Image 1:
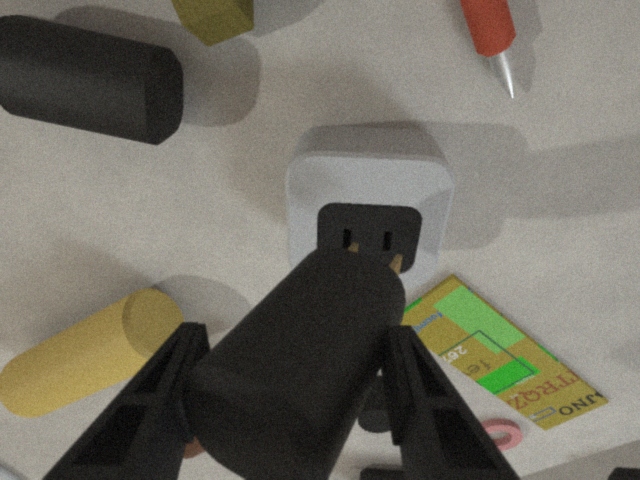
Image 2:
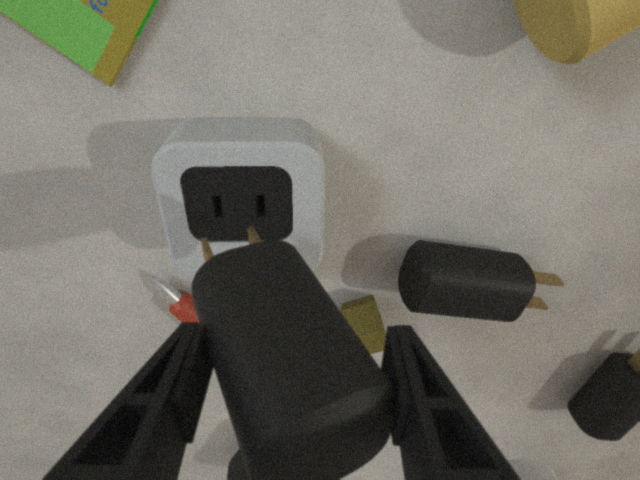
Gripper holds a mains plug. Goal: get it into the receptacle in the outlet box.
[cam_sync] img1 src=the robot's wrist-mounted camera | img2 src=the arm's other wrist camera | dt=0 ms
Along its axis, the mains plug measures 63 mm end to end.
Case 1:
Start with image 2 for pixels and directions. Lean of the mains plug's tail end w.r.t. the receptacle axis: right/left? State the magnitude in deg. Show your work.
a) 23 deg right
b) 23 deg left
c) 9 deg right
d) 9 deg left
Tip at [228, 240]
50 mm back along its center line: [303, 392]
If it were straight, that would be at [188, 406]
The difference has a component of 110.4 px right
At about 5.72 px/mm, that's 110.4 / 5.72 = 19.3 mm
Its tail end leans asin(19.3 / 50) = 23° that way, so its tip points left
=> a
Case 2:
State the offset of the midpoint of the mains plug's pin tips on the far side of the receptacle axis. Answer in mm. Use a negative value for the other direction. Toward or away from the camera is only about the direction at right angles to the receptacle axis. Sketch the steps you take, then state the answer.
Image 2: tip at [228, 240], receptacle at [239, 206]
Image 1: tip at [376, 257], receptacle at [367, 240]
Let g be the gap along the axis, d the offset away from image 2's camera, and s the offset to the right in image 2
s ≈ -0.9 mm
In image 2 it looks 9.8 mm out along the axis: 0.49 g + 0.87 d + 0.01 s = 9.8
In image 1 it looks 5.0 mm out along the axis: 0.55 g - 0.76 d - 0.35 s = 5.0
Solving: g = 13.6 mm, d = 3.6 mm
=> 3.6
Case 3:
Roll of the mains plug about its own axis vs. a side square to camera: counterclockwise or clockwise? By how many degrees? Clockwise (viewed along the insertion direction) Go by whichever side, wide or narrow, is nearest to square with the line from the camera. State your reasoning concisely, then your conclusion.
Across its tip, its midline runs from [201, 247] to [252, 234]
Square to the camera, that would run from [203, 252] to [251, 229]
So it's rolled about 15° clockwise
=> clockwise, 15 deg
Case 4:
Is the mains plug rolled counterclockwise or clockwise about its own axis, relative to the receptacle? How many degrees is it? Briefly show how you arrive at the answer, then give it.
Across its tip, its midline runs from [201, 247] to [252, 234]
Matched to the receptacle, that would run from [201, 247] to [252, 234]
So it's rolled about 0°
=> 0 deg
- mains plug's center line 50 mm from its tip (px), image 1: [285, 386]
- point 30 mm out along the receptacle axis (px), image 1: [371, 305]
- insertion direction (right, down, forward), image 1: [0.07, -0.54, 0.84]
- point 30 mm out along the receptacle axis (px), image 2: [225, 268]
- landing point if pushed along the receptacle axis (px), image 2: [233, 215]
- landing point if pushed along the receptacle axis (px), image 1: [374, 231]
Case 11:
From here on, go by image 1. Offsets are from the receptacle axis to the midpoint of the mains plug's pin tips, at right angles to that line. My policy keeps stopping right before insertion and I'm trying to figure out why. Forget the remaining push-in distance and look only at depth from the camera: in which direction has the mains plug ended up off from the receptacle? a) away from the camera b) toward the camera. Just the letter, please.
b
